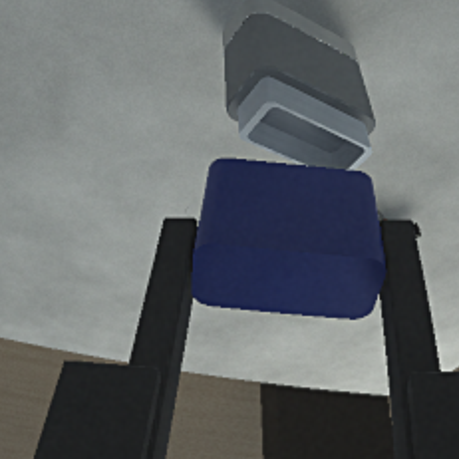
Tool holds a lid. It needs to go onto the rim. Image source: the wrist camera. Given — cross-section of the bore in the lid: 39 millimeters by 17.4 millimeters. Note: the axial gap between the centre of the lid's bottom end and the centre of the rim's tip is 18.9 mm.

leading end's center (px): (288, 195)
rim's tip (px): (307, 144)
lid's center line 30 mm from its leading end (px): (287, 280)
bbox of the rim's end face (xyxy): [235, 99, 375, 182]
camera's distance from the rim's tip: 17.2 cm
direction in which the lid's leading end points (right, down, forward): [0.12, -0.61, 0.78]
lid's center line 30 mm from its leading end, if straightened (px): (299, 295)
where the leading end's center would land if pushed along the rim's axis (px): (282, 143)

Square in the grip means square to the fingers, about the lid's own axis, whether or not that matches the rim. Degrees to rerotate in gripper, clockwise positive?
-7°

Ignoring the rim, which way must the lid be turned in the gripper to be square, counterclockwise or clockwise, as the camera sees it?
It must be turned counterclockwise in the gripper.

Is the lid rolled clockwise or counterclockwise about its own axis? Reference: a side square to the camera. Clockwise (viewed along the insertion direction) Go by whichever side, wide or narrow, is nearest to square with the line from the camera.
clockwise

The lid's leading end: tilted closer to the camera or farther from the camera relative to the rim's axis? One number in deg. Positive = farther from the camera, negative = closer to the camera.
11

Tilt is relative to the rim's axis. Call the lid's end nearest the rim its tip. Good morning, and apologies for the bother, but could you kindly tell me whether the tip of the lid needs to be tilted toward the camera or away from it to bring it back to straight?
Toward

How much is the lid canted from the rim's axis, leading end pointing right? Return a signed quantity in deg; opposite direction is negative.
4

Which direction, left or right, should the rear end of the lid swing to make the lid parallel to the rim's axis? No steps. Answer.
right

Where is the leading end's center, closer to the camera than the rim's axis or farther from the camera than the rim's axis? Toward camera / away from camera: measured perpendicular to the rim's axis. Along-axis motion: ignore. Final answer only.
closer

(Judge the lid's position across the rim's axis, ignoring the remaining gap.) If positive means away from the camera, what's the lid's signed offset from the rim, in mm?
-1.6 mm

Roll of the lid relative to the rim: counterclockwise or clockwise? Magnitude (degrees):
counterclockwise, 28°
